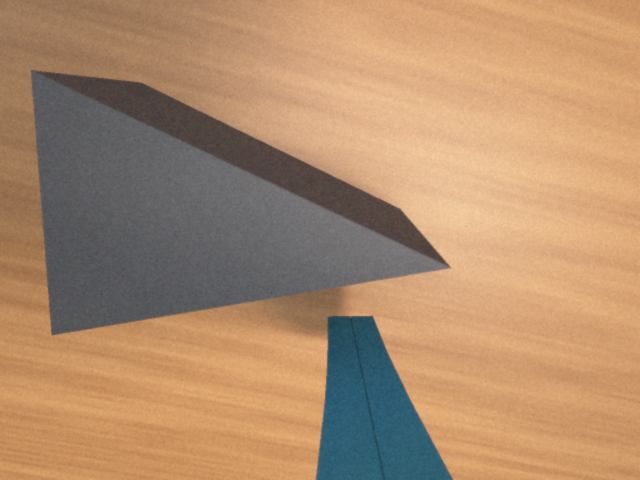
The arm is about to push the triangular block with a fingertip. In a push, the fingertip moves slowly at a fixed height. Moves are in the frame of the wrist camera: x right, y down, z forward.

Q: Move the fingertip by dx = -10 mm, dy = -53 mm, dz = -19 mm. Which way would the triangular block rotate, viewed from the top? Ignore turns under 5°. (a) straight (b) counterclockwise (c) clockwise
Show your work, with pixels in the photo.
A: The push goes from [348, 343] to [308, 110].
In the photo, it goes mostly up.
The center of mass is at [212, 204]. Projected to the push's height, it's at [219, 197].
The push's line passes right of the center of mass.
Pushing up, right of the center of mass, turns it counterclockwise.
Answer: b

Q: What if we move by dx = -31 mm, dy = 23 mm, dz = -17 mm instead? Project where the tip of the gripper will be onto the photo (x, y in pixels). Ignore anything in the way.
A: [205, 470]
